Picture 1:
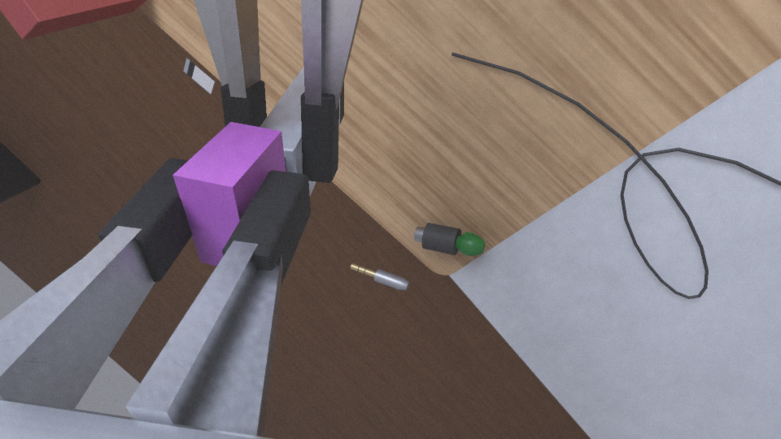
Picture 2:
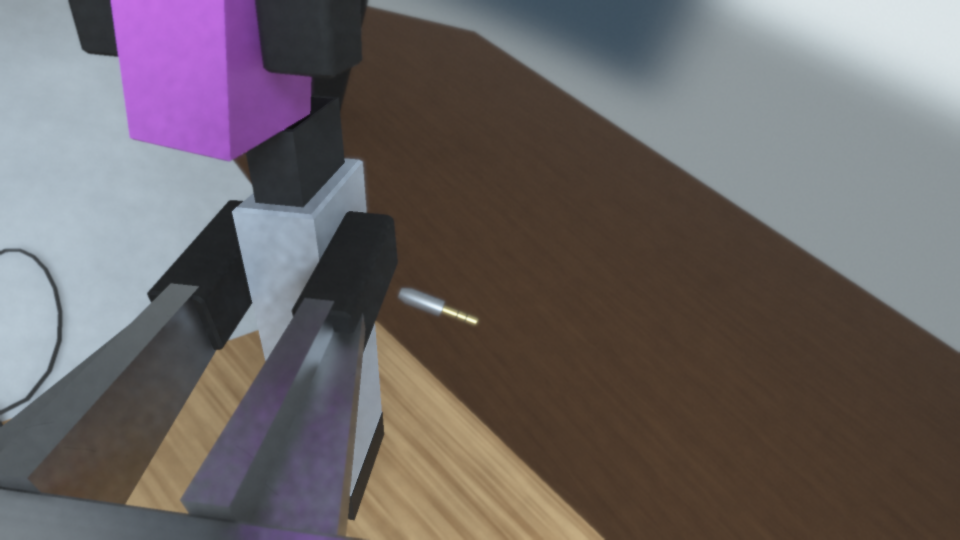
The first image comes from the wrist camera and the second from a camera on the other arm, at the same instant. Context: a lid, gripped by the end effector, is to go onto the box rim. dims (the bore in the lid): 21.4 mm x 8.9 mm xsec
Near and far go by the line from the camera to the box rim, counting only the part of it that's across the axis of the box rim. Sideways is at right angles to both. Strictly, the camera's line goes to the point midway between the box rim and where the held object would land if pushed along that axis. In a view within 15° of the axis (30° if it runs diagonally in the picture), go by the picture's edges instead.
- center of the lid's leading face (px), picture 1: [263, 169]
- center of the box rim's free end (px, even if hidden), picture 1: [261, 210]
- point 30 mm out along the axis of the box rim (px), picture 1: [219, 287]
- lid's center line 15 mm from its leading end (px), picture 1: [234, 204]
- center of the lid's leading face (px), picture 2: [232, 125]
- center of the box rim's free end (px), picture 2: [294, 111]
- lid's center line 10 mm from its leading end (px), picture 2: [229, 54]
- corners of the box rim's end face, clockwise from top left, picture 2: [240, 127], [295, 93], [338, 97], [292, 132]
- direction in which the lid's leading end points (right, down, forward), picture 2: [-0.19, 0.85, 0.50]
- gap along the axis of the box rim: 2 mm
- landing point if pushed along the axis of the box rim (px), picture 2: [234, 137]
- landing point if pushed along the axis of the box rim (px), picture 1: [265, 166]
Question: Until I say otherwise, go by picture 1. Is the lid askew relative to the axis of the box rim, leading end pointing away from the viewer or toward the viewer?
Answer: toward
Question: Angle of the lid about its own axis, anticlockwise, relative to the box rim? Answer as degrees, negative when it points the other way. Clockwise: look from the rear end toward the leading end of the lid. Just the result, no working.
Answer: 0
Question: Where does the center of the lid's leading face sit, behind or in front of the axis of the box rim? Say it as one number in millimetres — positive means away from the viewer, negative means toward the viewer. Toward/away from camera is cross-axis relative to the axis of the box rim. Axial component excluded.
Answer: -14
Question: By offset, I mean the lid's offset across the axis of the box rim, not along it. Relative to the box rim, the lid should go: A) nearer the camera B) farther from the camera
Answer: B
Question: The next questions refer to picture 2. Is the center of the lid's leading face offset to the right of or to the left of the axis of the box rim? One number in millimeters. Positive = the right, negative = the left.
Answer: -9
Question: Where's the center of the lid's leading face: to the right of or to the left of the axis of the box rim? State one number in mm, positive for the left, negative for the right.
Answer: 9
